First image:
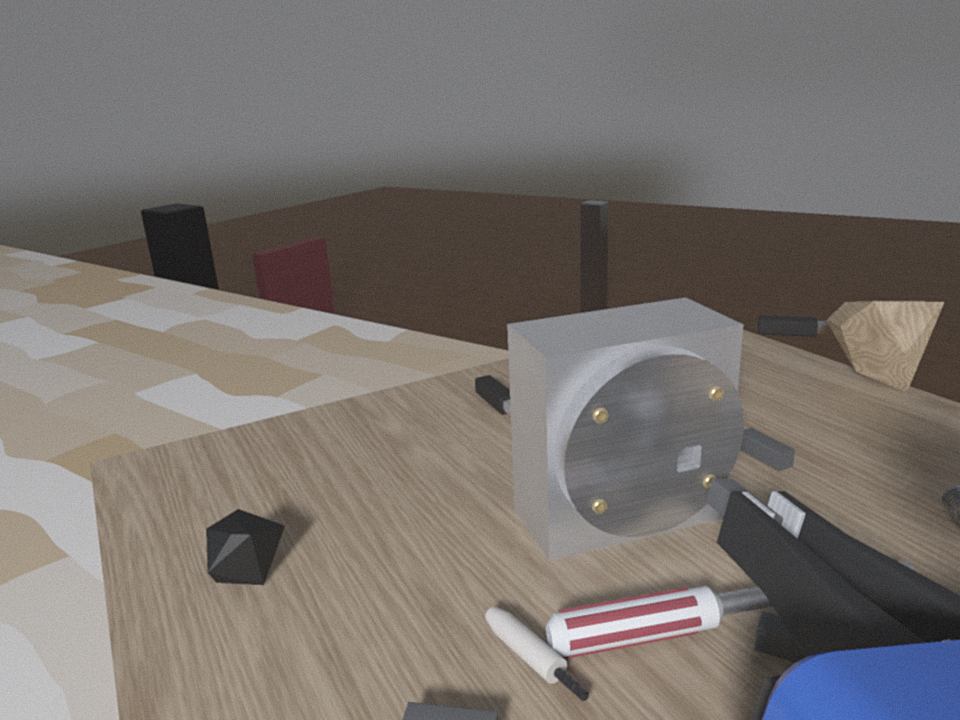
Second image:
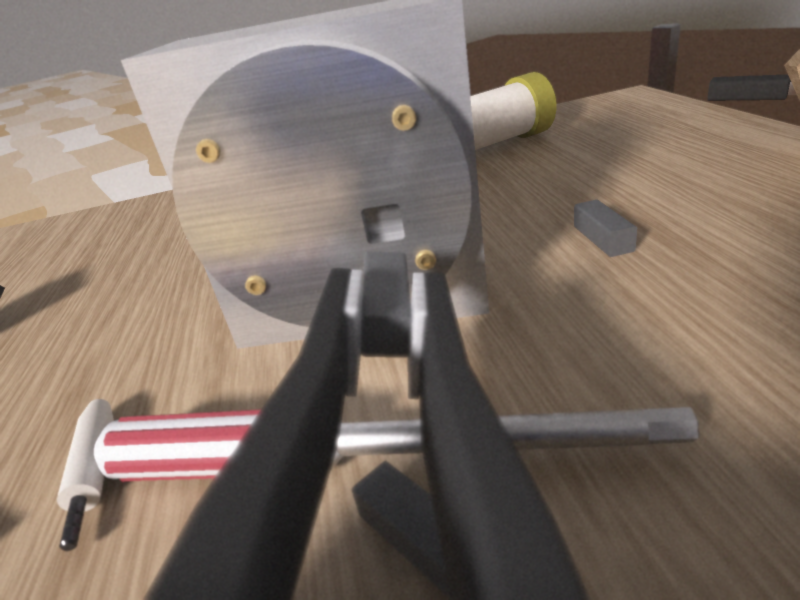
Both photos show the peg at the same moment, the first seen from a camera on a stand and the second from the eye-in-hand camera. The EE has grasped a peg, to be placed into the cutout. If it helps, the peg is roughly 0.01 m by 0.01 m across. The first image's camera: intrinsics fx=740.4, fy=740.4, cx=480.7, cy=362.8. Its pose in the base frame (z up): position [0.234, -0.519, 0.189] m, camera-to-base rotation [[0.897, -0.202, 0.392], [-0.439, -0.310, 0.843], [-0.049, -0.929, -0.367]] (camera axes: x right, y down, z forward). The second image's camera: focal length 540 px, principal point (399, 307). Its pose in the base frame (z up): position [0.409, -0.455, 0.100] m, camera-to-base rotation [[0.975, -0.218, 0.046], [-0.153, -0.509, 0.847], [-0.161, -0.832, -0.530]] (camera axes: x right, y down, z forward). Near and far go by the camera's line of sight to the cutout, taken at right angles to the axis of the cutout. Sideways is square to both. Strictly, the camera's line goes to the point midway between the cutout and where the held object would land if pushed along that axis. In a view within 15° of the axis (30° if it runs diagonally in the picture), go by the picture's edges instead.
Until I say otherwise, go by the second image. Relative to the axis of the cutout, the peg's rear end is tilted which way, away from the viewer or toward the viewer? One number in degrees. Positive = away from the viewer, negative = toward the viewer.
0
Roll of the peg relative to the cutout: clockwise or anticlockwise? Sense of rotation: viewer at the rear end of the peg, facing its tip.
clockwise
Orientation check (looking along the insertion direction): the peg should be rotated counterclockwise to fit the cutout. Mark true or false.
True
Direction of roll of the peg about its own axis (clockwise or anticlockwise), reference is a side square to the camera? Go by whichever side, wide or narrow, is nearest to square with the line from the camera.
clockwise
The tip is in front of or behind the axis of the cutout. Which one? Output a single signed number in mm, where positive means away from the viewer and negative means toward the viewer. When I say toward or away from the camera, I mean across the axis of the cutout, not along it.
3
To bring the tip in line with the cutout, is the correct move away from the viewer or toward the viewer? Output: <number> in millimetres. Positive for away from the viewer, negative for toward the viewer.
-3
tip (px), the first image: (719, 490)
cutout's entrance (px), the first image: (689, 458)
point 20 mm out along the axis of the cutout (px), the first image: (718, 482)
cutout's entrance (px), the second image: (383, 224)
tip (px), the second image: (384, 270)
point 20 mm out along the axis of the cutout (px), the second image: (381, 258)
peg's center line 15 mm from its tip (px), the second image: (385, 303)
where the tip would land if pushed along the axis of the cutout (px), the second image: (385, 234)
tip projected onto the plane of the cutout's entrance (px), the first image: (689, 465)
